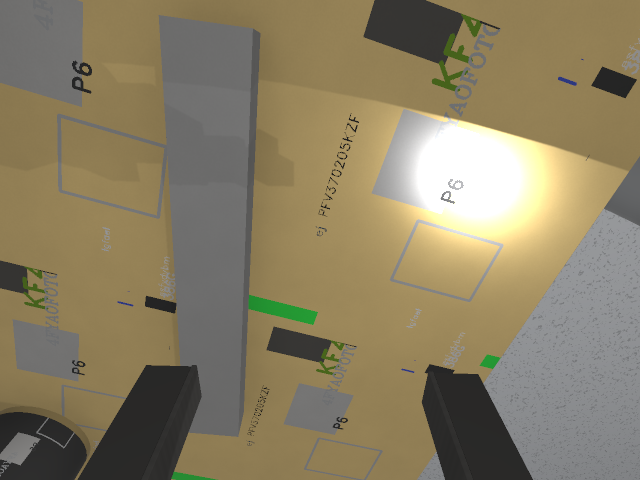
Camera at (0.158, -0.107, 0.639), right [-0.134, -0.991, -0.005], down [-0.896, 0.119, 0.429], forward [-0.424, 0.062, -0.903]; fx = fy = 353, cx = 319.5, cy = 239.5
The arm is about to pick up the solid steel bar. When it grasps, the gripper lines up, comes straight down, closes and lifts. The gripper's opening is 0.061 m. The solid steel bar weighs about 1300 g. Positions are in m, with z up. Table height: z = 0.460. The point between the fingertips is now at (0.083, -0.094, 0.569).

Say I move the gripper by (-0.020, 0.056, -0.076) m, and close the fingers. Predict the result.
The fingers miss it, and close on air.
